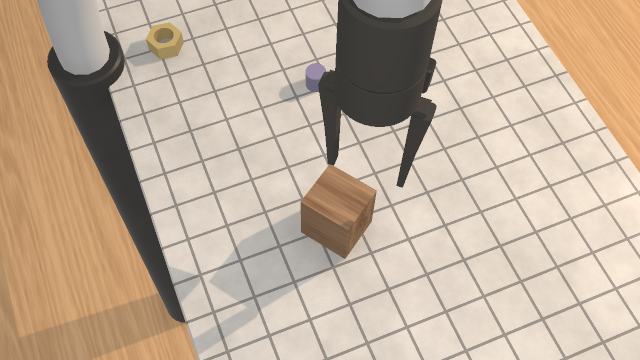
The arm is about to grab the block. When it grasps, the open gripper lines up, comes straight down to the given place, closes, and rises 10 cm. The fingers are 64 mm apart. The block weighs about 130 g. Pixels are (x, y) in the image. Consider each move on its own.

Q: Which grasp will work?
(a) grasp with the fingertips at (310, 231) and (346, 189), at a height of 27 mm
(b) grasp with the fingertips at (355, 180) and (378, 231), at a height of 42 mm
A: (a)

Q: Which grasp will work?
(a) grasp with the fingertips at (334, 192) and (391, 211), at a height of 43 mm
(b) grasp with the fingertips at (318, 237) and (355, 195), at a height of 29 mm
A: (b)

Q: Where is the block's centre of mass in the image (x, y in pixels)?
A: (337, 212)

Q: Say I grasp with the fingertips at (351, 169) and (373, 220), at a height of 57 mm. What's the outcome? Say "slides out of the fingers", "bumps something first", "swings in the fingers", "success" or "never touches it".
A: slides out of the fingers

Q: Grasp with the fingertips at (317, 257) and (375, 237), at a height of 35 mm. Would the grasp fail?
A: Yes

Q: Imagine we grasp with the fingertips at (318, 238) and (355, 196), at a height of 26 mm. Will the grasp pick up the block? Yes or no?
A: Yes
